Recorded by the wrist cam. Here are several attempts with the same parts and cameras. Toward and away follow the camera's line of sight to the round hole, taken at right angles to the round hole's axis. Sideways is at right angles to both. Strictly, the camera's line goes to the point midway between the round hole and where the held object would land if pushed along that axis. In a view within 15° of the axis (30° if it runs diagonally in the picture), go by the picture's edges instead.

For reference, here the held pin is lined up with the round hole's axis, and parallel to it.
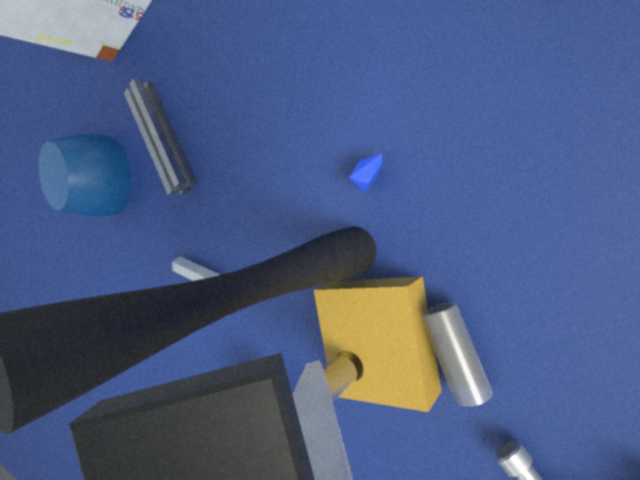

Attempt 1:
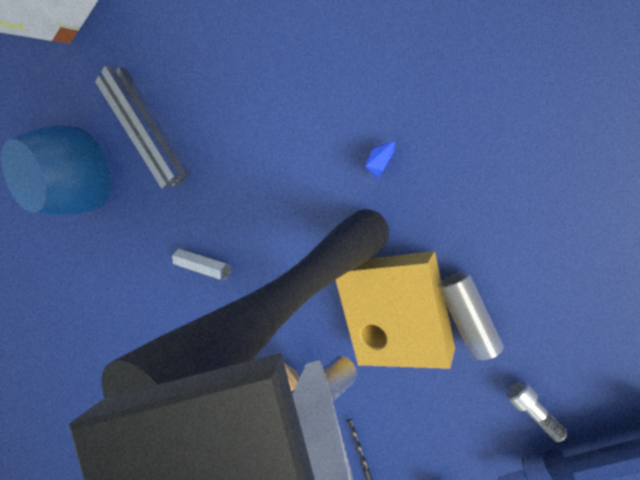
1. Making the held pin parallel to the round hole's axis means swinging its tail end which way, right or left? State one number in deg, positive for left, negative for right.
-10
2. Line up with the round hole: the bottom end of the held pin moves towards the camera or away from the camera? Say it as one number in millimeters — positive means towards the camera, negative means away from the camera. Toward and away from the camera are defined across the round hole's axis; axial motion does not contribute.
4.2
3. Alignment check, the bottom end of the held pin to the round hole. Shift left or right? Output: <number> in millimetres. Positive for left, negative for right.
-3.2
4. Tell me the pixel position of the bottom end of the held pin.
(343, 370)
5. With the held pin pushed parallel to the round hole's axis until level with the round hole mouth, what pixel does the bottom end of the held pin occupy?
(364, 338)
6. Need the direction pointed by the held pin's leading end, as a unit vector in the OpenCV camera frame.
[0.57, -0.15, 0.81]

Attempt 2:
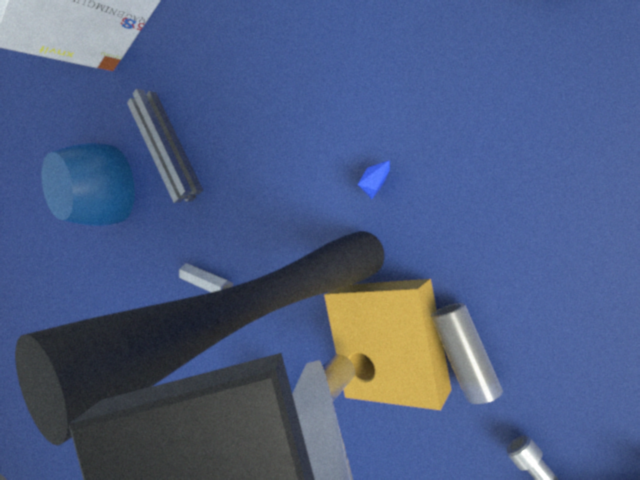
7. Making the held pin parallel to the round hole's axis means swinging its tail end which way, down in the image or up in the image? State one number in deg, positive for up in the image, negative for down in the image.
3
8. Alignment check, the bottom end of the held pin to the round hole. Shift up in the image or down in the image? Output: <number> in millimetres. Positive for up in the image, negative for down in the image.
-5.9
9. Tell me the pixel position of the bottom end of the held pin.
(341, 367)
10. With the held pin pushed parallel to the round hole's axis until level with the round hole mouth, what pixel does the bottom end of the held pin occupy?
(353, 357)
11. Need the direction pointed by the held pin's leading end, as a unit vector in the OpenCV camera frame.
[0.51, -0.19, 0.84]

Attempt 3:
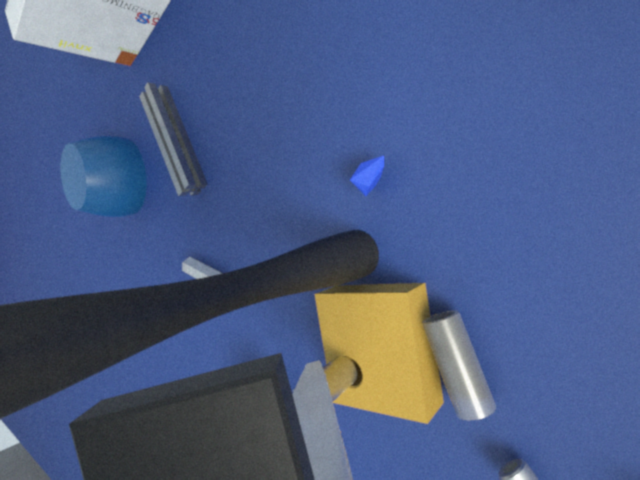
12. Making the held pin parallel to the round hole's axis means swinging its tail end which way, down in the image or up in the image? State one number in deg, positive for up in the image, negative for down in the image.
3
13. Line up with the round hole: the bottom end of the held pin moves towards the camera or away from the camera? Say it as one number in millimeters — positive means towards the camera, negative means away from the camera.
0.6
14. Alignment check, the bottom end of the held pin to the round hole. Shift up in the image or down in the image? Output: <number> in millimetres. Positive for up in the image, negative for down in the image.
-2.0
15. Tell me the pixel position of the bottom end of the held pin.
(343, 370)
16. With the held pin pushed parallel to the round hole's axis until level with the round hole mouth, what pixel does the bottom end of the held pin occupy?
(345, 369)
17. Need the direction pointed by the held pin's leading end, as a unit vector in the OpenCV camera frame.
[0.57, -0.15, 0.81]

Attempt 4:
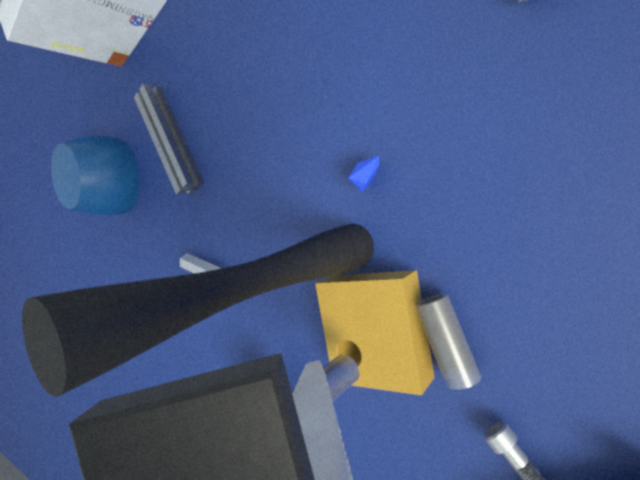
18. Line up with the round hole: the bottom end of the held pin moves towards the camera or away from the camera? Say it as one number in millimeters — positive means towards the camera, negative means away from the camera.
-8.4
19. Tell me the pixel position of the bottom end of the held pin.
(347, 367)
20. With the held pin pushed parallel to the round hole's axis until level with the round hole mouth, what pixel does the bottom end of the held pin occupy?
(364, 353)
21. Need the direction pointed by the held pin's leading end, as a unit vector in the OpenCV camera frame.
[0.68, -0.27, 0.68]
